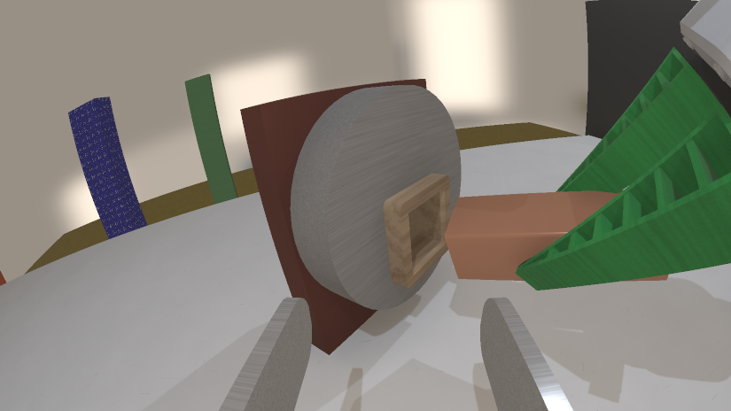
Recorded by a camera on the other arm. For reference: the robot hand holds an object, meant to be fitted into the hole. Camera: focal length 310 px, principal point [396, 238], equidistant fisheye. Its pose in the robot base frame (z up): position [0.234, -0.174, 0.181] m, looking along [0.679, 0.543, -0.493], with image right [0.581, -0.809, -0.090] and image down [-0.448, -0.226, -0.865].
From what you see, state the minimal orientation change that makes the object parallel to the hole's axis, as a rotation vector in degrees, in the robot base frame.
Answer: [10, 0, -10]
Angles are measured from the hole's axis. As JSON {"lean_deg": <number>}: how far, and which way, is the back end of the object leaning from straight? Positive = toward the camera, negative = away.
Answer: {"lean_deg": -3}
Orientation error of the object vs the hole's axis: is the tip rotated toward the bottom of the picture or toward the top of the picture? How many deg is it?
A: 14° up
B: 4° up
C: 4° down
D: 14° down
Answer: D
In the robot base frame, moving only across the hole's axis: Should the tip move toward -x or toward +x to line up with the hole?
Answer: +x
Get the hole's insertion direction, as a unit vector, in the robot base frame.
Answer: [0.00, 1.00, 0.00]
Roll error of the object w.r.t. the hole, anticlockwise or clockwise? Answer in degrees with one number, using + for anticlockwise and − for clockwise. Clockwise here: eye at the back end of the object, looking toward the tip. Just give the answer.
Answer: 15
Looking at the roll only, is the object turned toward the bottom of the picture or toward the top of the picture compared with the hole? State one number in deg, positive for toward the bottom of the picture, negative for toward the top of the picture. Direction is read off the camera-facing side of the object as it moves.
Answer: 15
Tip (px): [459, 237]
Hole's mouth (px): [429, 230]
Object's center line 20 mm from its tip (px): [498, 237]
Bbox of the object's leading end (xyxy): [444, 195, 470, 280]
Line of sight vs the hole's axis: 63°
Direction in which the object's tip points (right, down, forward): [-0.87, 0.01, 0.49]
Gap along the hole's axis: 18.3 mm
